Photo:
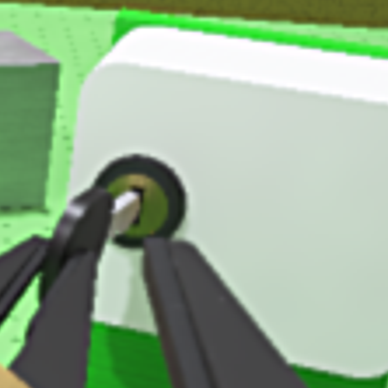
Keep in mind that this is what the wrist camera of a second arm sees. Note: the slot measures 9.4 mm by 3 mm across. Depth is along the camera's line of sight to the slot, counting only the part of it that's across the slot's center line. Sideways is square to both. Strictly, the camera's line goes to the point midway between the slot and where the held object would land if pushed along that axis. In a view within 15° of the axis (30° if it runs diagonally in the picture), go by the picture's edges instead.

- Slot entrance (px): (135, 205)

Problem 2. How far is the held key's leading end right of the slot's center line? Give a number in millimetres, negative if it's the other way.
-0.1

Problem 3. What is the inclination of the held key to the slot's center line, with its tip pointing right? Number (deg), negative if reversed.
10
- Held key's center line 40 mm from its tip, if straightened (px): (93, 272)
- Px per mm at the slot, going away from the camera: 4.1
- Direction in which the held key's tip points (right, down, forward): [0.53, -0.33, 0.78]

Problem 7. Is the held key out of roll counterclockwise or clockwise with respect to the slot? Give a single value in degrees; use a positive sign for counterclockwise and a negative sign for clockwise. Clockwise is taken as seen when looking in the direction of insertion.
-7
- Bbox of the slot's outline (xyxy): [125, 185, 144, 226]
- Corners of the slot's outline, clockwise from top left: (131, 185), (144, 187), (138, 226), (125, 223)
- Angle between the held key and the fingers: 11 degrees
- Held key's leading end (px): (133, 207)
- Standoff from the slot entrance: 1.3 mm
